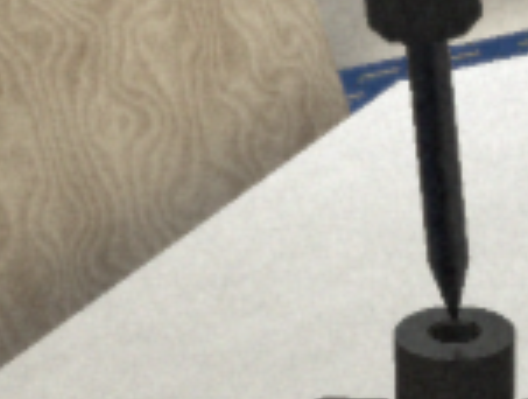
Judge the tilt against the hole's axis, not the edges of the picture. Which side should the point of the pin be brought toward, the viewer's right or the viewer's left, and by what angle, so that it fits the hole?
The viewer's left, 5.2°

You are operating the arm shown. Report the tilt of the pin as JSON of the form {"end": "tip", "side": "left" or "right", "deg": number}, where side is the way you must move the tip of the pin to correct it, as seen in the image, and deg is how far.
{"end": "tip", "side": "left", "deg": 5.2}

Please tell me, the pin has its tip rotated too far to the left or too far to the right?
Too far to the right.
